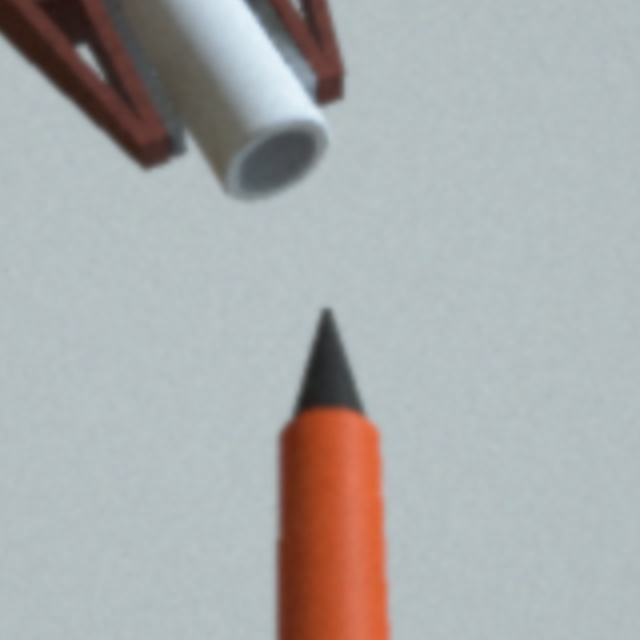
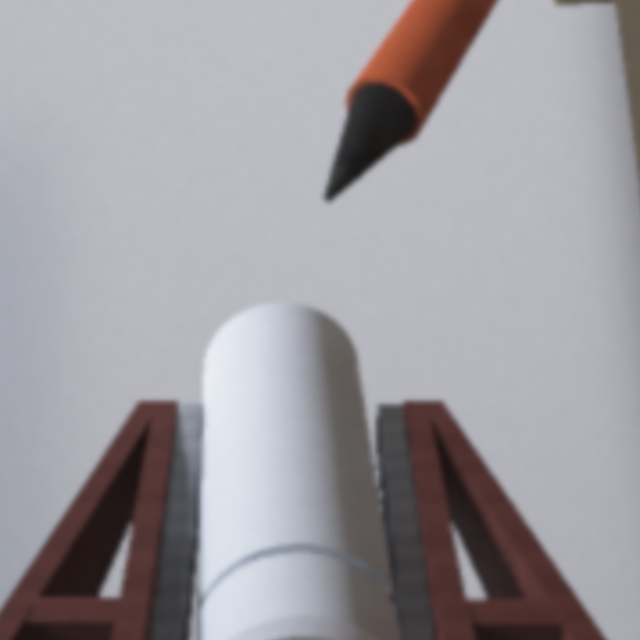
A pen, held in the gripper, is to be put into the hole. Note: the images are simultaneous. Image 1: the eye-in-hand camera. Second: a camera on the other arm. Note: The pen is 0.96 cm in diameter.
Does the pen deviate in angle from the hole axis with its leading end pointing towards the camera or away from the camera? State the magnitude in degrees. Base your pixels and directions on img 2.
10 deg away
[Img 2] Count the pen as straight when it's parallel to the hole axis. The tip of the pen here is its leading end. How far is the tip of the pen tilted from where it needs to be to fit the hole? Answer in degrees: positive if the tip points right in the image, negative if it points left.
-28°
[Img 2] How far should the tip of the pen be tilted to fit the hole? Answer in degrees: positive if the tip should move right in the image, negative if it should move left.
+28°
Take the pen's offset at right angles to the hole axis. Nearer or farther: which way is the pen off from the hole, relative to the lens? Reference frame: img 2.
Nearer
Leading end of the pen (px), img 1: (326, 310)
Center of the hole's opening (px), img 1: (277, 161)
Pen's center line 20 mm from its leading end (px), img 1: (329, 470)
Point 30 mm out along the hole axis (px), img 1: (410, 369)
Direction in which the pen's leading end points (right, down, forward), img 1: [0.01, -0.75, 0.66]
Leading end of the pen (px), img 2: (327, 198)
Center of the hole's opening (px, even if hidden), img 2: (281, 366)
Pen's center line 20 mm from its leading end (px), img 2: (394, 95)
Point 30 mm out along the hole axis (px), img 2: (271, 199)
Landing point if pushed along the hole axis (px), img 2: (345, 323)
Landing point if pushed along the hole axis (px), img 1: (230, 156)
